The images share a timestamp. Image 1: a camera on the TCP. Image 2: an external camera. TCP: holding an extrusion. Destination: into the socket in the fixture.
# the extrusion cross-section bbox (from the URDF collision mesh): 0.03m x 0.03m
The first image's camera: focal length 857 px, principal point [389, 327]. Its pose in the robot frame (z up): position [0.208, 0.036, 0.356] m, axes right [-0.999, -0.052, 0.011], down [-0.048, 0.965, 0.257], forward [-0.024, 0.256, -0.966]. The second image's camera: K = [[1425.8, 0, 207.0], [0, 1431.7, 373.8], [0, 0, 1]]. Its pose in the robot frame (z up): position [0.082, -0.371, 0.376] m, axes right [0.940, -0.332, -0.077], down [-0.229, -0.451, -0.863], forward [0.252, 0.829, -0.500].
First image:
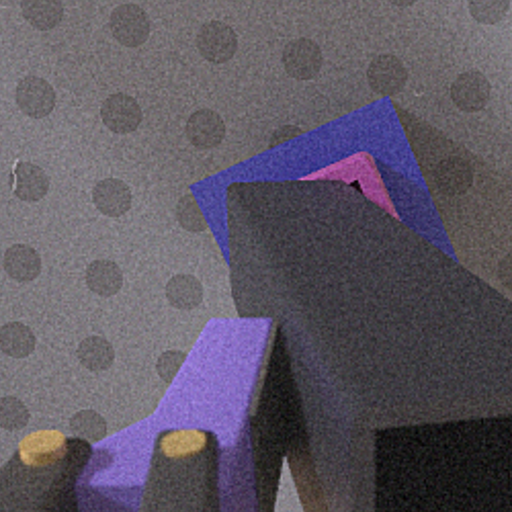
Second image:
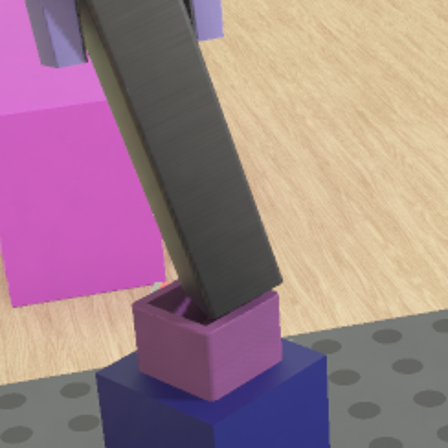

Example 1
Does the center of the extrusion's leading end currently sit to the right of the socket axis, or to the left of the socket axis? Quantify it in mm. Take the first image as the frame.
left, 9.4 mm
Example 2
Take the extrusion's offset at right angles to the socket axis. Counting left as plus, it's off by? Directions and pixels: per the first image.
9.4 mm
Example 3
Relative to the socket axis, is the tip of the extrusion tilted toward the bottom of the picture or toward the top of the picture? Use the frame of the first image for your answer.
up
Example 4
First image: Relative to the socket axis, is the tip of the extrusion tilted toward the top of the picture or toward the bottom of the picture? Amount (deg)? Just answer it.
up, 3.5°
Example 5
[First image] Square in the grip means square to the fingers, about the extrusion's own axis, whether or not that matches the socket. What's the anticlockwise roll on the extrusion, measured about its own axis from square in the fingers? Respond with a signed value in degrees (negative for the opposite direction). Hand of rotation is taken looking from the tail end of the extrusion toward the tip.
-0.5
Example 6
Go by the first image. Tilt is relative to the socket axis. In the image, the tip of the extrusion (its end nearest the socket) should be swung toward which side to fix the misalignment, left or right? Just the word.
right
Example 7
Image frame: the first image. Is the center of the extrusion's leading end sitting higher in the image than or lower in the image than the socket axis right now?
higher
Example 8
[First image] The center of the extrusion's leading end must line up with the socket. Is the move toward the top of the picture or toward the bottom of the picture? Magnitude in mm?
down, 5.4 mm
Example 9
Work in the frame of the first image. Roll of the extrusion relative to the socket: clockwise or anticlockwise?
clockwise
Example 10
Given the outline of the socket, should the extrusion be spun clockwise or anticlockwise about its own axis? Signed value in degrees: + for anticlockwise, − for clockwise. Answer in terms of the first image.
23.7
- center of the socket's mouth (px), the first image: [327, 258]
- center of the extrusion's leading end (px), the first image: [289, 240]
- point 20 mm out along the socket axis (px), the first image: [322, 273]
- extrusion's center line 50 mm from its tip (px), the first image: [327, 294]
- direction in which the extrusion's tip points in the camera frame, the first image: [-0.26, -0.31, 0.92]
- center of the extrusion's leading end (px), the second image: [233, 286]
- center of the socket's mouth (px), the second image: [204, 298]
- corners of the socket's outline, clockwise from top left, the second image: [146, 303], [203, 272], [263, 293], [206, 326]
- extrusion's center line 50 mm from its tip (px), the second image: [187, 167]
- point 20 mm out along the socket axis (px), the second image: [200, 249]
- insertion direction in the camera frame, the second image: [0.08, 0.86, 0.50]
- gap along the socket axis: 4.7 mm
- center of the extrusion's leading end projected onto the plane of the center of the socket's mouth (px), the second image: [234, 298]
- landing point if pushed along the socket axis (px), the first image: [290, 237]
